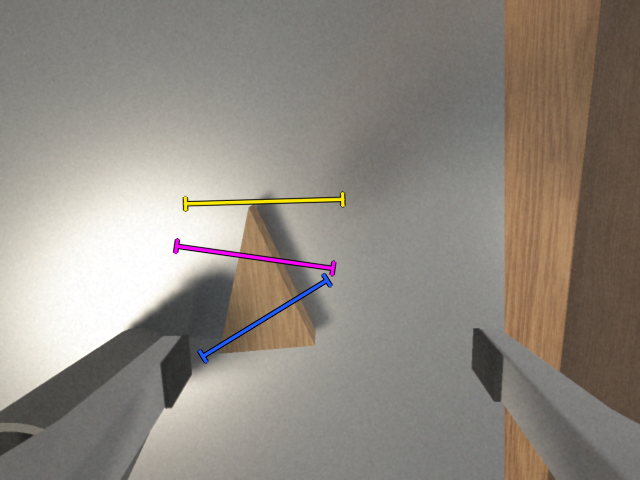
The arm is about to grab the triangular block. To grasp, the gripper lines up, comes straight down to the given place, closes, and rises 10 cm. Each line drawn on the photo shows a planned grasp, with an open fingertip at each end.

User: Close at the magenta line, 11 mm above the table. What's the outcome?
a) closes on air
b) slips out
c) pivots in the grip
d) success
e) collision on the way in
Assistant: d
